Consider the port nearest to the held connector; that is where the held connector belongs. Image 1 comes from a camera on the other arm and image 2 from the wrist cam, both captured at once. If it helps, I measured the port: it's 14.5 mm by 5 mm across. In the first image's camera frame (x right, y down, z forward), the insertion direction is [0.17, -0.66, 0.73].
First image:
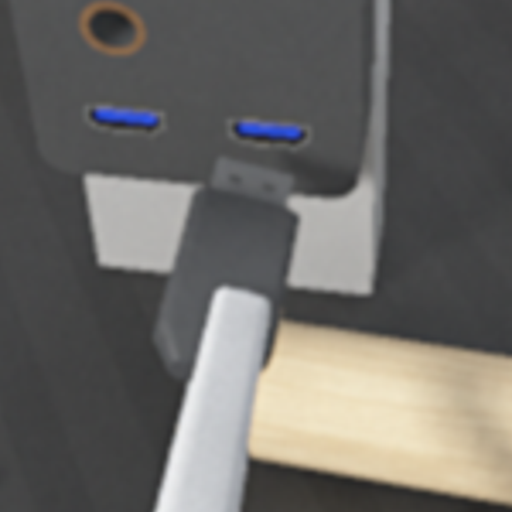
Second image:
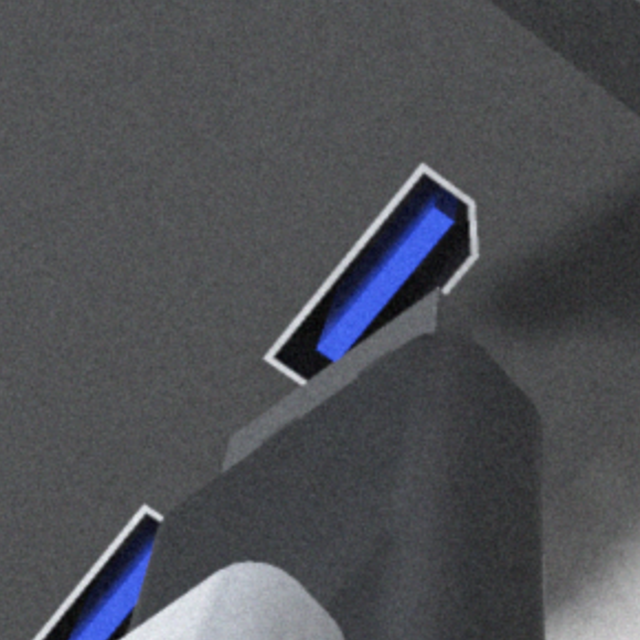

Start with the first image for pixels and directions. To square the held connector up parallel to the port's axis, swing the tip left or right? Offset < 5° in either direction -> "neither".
neither

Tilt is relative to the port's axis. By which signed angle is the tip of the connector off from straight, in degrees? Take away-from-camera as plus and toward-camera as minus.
-4°

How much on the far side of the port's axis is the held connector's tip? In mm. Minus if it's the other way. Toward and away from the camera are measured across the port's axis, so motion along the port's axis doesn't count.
1.0

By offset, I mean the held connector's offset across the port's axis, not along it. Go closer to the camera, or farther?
Closer.

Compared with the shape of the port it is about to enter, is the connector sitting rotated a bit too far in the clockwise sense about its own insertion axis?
Yes

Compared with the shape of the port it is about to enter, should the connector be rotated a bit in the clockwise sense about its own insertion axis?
No

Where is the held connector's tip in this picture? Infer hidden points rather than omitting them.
[254, 173]

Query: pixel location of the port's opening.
[268, 134]

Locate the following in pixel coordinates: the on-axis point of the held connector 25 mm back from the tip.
[228, 282]

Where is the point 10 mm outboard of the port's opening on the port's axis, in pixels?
[259, 171]

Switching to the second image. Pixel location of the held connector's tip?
[362, 390]

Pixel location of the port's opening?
[382, 292]

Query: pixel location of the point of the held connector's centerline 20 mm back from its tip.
[329, 612]

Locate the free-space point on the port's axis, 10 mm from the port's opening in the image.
[360, 370]

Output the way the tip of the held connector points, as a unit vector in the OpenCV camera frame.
[-0.06, -0.46, 0.89]

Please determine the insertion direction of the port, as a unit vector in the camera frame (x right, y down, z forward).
[0.00, -0.42, 0.91]

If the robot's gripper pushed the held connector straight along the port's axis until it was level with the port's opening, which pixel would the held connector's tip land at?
[383, 313]

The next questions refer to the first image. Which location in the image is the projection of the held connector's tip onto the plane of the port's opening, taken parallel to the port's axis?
[263, 136]
